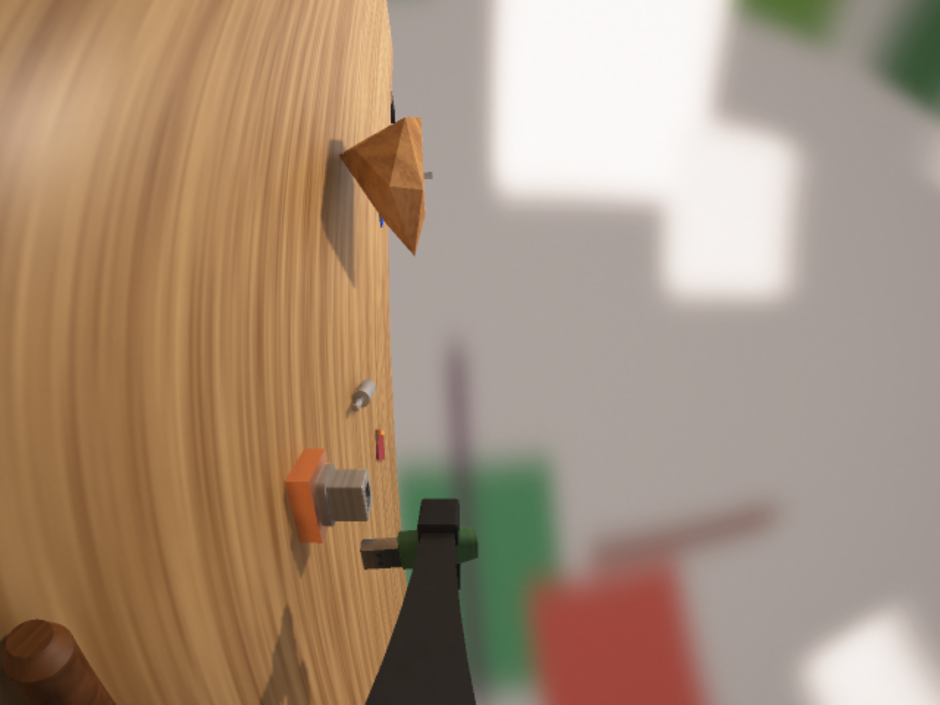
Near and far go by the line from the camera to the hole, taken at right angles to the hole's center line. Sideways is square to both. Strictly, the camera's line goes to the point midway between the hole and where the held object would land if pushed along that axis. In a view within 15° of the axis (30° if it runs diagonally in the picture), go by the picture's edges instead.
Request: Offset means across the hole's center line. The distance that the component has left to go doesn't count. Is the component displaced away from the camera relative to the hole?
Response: No
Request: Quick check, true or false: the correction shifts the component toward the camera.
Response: False
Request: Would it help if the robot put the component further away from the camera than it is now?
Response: Yes
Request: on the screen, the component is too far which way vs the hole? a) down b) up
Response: a
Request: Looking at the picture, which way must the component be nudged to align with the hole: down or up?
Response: Up
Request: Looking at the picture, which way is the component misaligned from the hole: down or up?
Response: Down
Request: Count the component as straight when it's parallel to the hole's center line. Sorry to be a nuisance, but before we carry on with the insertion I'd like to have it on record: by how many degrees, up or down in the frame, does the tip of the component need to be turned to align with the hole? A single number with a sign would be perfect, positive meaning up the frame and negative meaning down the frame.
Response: +3.3°
